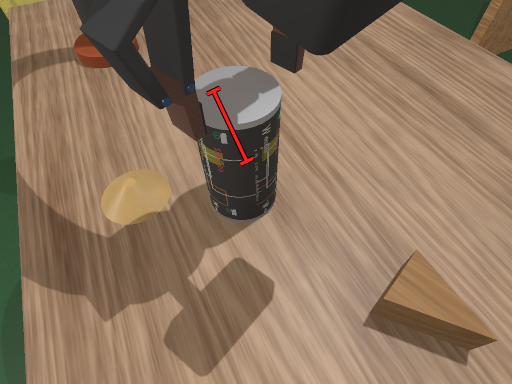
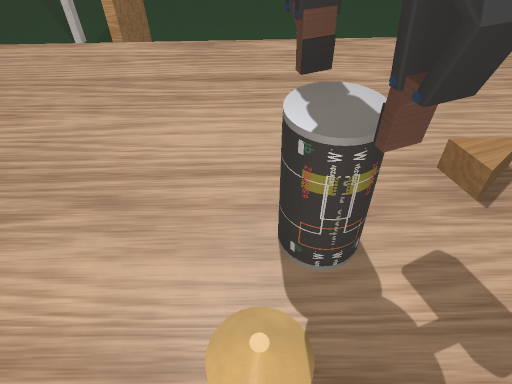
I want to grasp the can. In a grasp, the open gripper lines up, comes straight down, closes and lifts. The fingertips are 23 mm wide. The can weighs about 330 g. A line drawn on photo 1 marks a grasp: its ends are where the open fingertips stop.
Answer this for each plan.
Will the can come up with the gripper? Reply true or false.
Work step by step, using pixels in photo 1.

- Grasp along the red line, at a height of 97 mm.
Open fingertips: (213, 91) and (246, 161)
Way in: clear.
The fingers overlap it by 25 mm from their tips.
Width at the pads: 65 mm
Once gripped, the pads press on it head-on.
Weight: about 330 g
Center of mass: (239, 152), 7 mm horizontally from the middle of where it's gripped
The pads can hold that.
Answer: true
